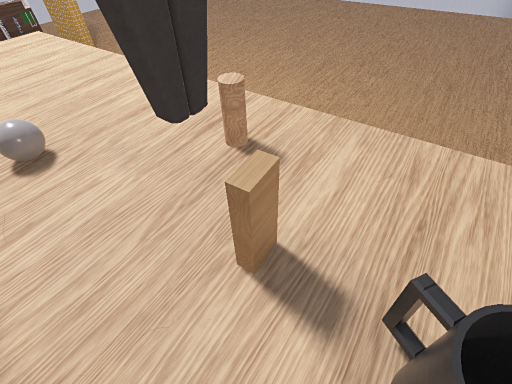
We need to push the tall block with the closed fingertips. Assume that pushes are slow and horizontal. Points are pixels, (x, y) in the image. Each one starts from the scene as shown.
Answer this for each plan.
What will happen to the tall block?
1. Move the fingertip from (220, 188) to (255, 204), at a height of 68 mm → It starts to tip over.
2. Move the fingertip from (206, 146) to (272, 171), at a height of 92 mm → It starts to tip over.
